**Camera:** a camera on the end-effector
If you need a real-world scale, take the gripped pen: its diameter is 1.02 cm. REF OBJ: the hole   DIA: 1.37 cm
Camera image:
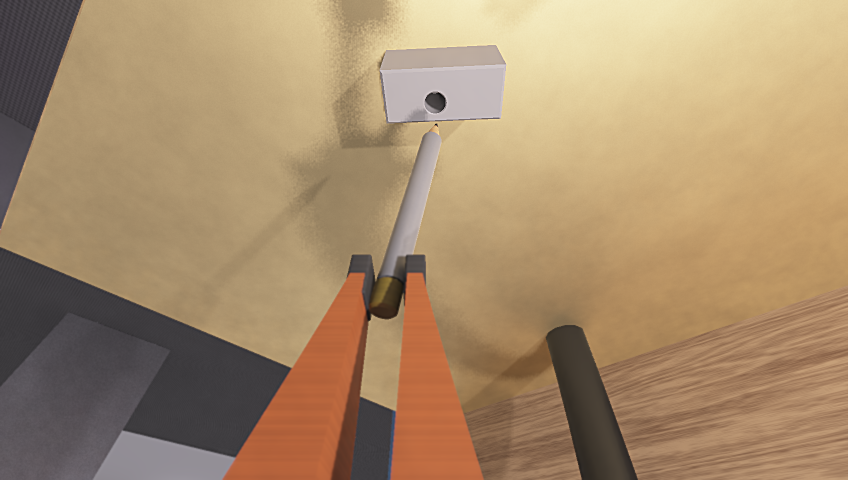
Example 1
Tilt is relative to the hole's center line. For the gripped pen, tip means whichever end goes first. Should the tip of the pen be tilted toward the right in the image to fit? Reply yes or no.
no
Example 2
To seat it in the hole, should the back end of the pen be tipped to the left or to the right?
right
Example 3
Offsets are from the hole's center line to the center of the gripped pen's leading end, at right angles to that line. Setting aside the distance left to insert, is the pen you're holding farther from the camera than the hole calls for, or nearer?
Nearer
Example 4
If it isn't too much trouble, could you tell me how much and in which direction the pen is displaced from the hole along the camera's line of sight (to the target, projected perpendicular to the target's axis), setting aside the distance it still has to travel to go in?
5.5 mm toward the camera
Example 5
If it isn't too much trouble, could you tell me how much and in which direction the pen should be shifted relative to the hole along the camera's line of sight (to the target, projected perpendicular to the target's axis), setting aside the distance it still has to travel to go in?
5.5 mm away from the camera
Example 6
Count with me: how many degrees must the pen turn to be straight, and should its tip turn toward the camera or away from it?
6.0 degrees, away from the camera.
